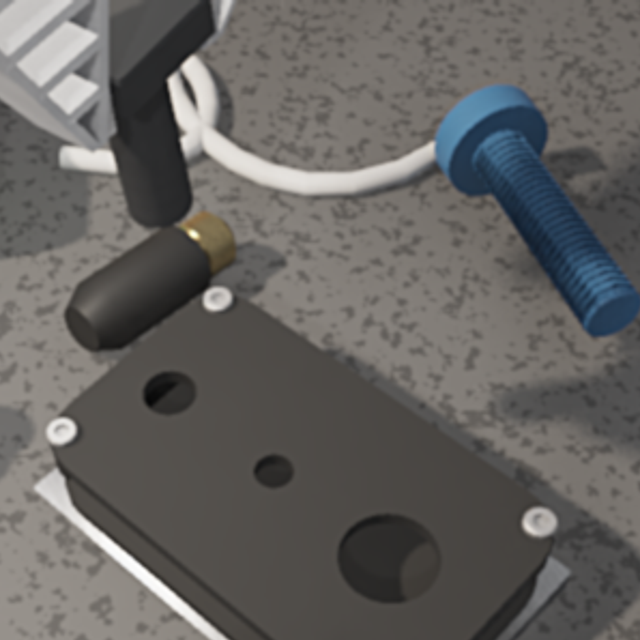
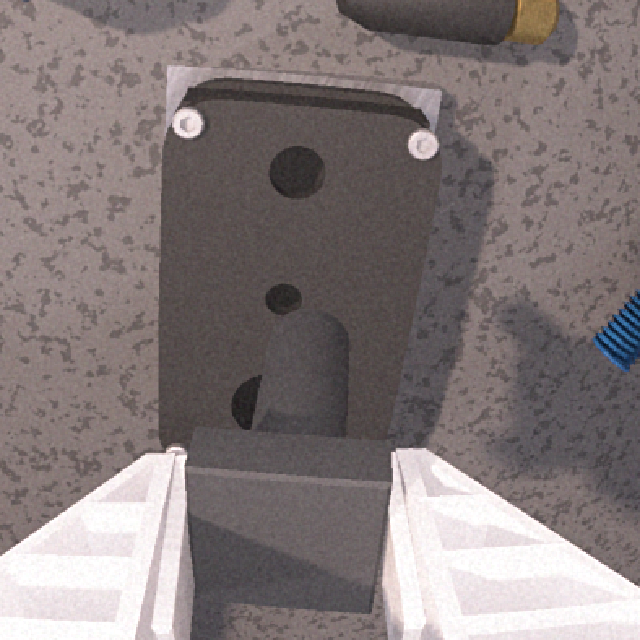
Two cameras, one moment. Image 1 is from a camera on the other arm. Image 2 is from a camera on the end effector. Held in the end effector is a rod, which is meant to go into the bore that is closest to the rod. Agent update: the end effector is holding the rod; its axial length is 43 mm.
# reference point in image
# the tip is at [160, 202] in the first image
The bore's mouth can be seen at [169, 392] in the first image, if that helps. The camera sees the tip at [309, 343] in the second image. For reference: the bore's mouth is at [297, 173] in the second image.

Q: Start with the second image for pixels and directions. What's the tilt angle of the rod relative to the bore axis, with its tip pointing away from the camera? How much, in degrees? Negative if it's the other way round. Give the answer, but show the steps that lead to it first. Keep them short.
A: Tip at [309, 343]
30 mm back along its center line: [293, 473]
If it were straight, that would be at [318, 476]
The difference has a component of 3.7 px towards the camera
At about 6.07 px/mm, that's 3.7 / 6.07 = 0.6 mm
Its tail end leans asin(0.6 / 30) = 1° that way, so its tip points away from the camera
Final answer: 1

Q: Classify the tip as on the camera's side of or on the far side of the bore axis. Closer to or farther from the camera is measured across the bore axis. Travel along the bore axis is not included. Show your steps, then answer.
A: The second image: tip at [309, 343], bore at [297, 173]
The first image: tip at [160, 202], bore at [169, 392]
Let g be the gap along the axis, d the offset away from the second image's camera, and s the offset to the right in the second image
s ≈ -0.2 mm
In the second image it looks 25.9 mm out along the axis: 0.34 g + 0.94 d = 25.9
In the first image it looks 34.5 mm out along the axis: 0.6 g - 0.53 d + 0.6 s = 34.5
Solving: g = 62.2 mm, d = 5.1 mm
Final answer: Far side

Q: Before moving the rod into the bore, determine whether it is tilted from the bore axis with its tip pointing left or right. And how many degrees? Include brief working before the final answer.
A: Tip at [309, 343]
30 mm back along its center line: [293, 473]
If it were straight, that would be at [318, 476]
The difference has a component of 24.7 px left
At about 8.23 px/mm, that's 24.7 / 8.23 = 3.0 mm
Its tail end leans asin(3.0 / 30) = 6° that way, so its tip points right
Final answer: Right, 6 degrees

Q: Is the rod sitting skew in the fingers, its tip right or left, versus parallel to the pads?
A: Right
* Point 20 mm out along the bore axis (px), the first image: [161, 336]
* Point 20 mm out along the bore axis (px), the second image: [300, 207]
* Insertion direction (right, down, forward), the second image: [0.01, -0.54, 0.84]
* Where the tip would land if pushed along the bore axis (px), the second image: [298, 193]
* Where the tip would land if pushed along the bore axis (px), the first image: [186, 402]

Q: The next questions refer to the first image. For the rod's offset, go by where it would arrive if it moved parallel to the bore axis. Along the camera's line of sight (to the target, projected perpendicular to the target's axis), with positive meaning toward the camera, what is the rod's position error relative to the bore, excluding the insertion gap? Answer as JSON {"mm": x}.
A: {"mm": 3.4}

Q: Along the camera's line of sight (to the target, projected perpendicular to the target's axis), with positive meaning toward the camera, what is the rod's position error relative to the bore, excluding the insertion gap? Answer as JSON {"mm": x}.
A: {"mm": 3.4}

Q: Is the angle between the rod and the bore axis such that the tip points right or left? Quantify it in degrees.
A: Right, 5 degrees

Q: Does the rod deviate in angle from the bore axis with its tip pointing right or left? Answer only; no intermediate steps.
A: Right
